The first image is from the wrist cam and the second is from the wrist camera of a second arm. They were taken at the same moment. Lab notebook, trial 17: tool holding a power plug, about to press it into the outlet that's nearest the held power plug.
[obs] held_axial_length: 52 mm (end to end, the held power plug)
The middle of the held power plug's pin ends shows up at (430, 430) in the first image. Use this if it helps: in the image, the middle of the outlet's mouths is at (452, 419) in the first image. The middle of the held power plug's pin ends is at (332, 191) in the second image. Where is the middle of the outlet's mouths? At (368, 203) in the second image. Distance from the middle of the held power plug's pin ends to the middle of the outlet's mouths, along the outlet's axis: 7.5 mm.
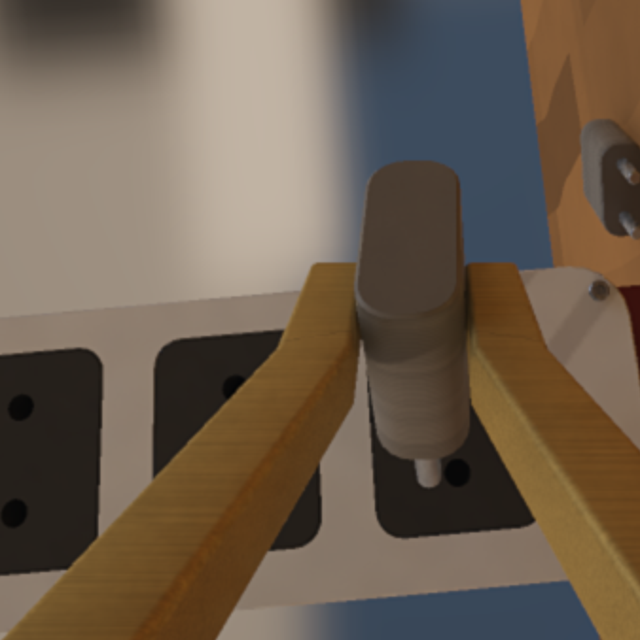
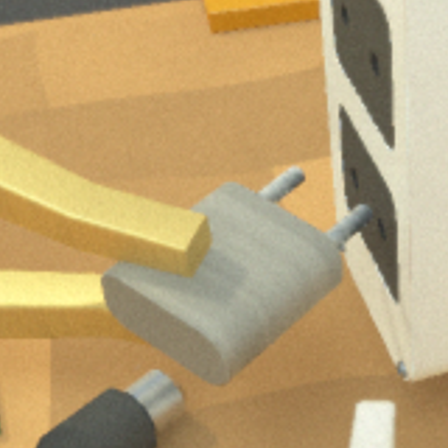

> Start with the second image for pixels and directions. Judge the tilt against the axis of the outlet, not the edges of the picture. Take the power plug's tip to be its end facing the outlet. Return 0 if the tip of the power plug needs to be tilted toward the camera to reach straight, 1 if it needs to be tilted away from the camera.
0
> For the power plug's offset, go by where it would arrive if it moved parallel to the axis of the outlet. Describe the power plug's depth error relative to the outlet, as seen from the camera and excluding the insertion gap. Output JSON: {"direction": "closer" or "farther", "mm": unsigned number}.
{"direction": "closer", "mm": 2}
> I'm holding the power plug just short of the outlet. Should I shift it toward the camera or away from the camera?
I should shift it away from the camera.
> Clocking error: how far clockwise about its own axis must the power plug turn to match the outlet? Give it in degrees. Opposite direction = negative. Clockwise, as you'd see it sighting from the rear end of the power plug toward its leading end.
-5
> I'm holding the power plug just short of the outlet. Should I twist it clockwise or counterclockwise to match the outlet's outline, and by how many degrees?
Counterclockwise, 5 degrees.
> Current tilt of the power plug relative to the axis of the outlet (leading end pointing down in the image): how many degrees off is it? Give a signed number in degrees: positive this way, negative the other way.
-21
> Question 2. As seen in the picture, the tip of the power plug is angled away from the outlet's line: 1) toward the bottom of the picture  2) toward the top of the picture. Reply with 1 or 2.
2
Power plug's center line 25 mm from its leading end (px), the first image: (421, 342)
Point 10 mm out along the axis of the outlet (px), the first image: (453, 418)
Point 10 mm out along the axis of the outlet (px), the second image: (324, 213)
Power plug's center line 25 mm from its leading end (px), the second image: (255, 254)
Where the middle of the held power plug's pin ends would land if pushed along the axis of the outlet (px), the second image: (365, 184)
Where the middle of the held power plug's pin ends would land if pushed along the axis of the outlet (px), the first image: (431, 430)
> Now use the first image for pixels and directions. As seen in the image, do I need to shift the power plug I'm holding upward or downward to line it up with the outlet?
upward
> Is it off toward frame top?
No
